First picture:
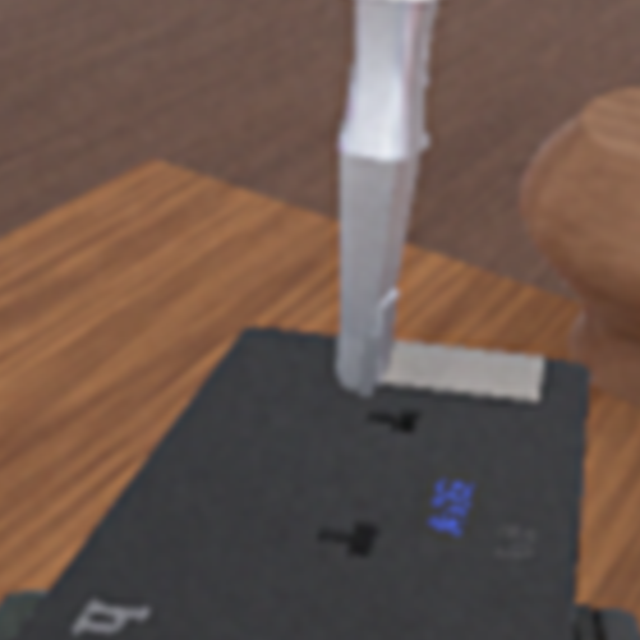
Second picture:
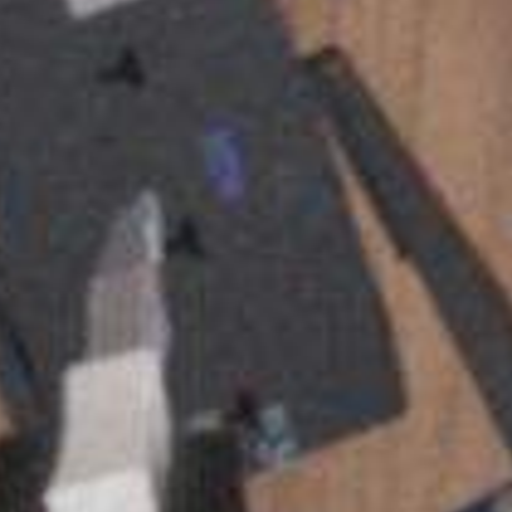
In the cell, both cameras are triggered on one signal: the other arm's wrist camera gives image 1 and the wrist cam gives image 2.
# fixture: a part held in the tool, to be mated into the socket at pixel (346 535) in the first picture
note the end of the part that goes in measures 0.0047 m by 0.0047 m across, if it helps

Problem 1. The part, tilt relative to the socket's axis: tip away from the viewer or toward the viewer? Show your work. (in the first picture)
Tip at [359, 388]
30 mm back along its center line: [388, 81]
If it were straight, that would be at [381, 82]
The difference has a component of 1.9 px away from the viewer
At about 2.15 px/mm, that's 1.9 / 2.15 = 0.9 mm
Its tail end leans asin(0.9 / 30) = 2° that way, so its tip points toward the viewer
Answer: toward
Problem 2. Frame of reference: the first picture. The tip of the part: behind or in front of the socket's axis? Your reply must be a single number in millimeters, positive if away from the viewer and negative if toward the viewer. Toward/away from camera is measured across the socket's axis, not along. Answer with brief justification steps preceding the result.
The first picture: tip at [359, 388], socket at [346, 535]
The second picture: tip at [138, 208], socket at [179, 243]
Let g be the gap along the axis, d the offset away from the first picture's camera, and s the offset to the right in the first picture
s ≈ 0.2 mm
In the first picture it looks 12.5 mm out along the axis: 0.88 g + 0.48 d = 12.5
In the second picture it looks -3.6 mm out along the axis: 0.48 g - 0.74 d - 0.46 s = -3.6
Solving: g = 8.6 mm, d = 10.3 mm
Answer: +10.3
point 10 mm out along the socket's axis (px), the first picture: [354, 422]
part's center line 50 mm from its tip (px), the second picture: [111, 492]
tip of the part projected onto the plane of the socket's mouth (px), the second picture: [142, 172]
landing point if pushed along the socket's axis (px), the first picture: [353, 477]
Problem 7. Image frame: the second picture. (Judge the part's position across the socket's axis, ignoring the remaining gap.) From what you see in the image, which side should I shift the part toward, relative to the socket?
The right
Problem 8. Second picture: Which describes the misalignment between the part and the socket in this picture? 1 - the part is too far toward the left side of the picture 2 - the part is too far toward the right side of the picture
1
